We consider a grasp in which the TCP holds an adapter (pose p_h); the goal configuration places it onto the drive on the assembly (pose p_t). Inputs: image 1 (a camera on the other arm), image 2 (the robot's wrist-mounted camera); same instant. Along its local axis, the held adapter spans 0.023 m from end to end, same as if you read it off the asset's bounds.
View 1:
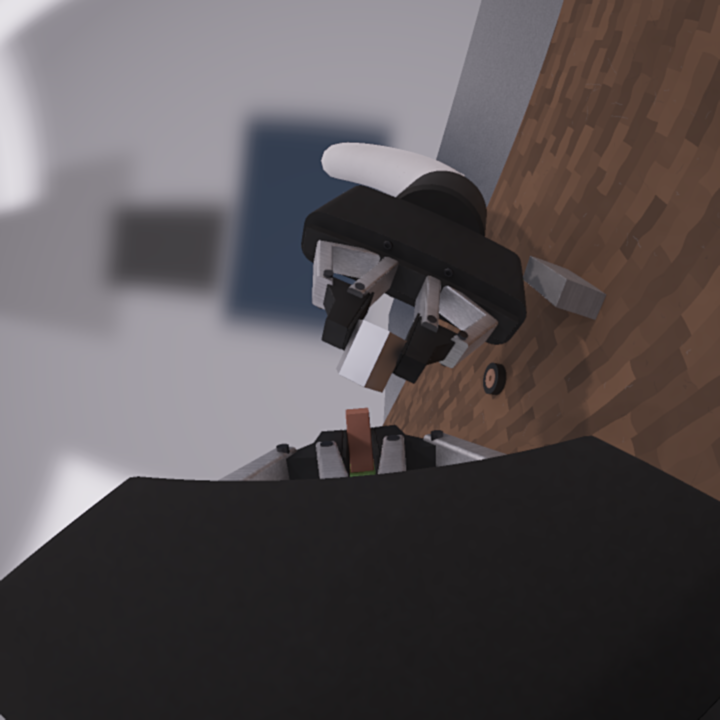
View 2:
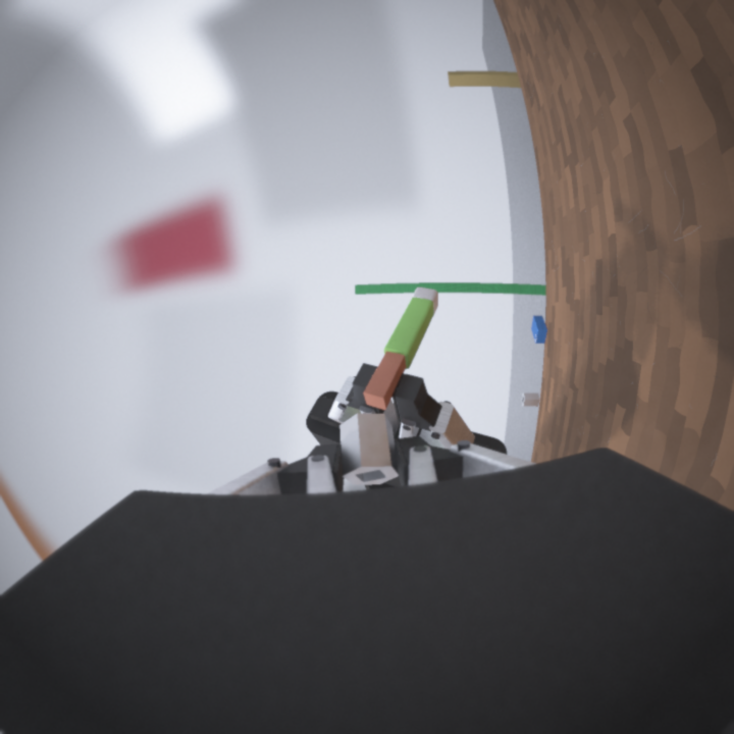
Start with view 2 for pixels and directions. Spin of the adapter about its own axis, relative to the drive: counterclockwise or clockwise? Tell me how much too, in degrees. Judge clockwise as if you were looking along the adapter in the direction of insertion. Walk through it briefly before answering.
Across its leading end, its midline runs from [345, 430] to [388, 419]
Matched to the drive, that would run from [344, 428] to [389, 421]
So it's rolled about 9° counterclockwise
So: counterclockwise, 9°

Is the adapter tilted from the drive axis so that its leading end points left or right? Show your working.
Leading end at [366, 425]
20 mm back along its center line: [370, 470]
If it were straight, that would be at [344, 466]
The difference has a component of 24.1 px right
At about 2.59 px/mm, that's 24.1 / 2.59 = 9.3 mm
Its rear end leans asin(9.3 / 20) = 28° that way, so its leading end points left
So: left

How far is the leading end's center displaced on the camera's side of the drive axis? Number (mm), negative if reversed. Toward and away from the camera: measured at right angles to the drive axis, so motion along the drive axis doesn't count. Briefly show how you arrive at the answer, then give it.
View 2: leading end at [366, 425], drive at [374, 401]
View 1: leading end at [358, 381], drive at [357, 410]
Let g be the gap along the axis, d the offset away from view 2's camera, and s the offset to the right in view 2
s ≈ 1.5 mm
In view 2 it looks 10.4 mm out along the axis: 0.89 g + 0.46 d = 10.4
In view 1 it looks 11.8 mm out along the axis: 0.98 g - 0.21 d - 0.08 s = 11.8
Solving: g = 12.0 mm, d = -0.7 mm
So: 0.7

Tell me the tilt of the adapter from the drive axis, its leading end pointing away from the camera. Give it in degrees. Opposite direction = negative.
11
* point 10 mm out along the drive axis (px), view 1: [354, 386]
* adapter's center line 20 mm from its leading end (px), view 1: [379, 335]
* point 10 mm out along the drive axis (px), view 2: [365, 420]
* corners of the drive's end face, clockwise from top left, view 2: [363, 392], [383, 398], [386, 410], [366, 404]
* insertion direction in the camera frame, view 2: [0.42, -0.74, 0.53]
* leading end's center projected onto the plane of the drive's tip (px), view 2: [378, 402]
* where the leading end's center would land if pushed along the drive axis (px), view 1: [361, 410]
